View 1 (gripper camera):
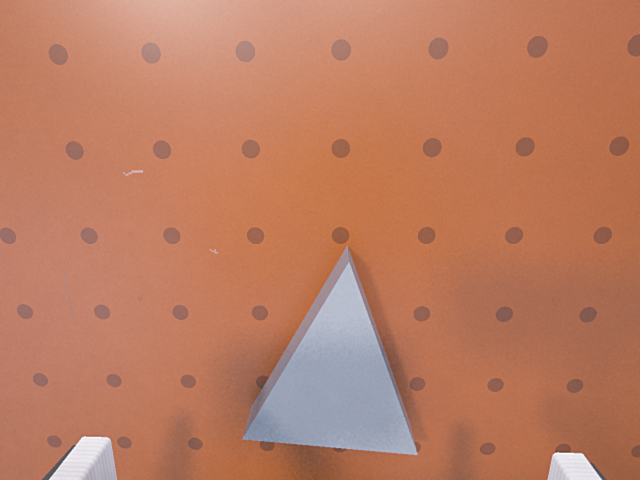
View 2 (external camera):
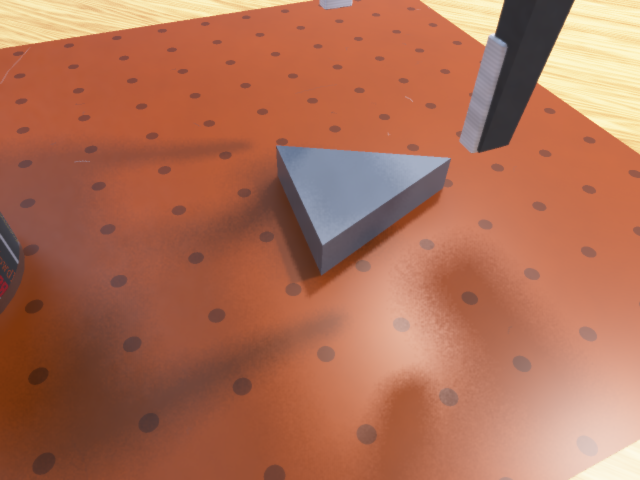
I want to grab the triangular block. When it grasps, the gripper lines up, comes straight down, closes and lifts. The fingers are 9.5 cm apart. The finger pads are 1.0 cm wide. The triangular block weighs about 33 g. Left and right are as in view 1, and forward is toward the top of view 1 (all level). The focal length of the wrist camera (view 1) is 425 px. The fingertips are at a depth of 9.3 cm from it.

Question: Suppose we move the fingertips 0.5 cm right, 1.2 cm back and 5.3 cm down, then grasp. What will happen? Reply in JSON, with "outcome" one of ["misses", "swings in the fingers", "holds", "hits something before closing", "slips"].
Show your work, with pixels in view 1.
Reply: Open fingertips: (208, 368) and (482, 376)
Their height above the table: 1.0 cm
Way in: clear.
The fingers overlap it by 0.7 cm from their tips.
Width at the pads: 4.3 cm
Once gripped, the pads press on it about 25° from head-on.
Weight: about 33 g
Center of mass: (335, 376), 0.3 cm horizontally from the middle of where it's gripped
The pads can hold that.
Answer: {"outcome": "holds"}
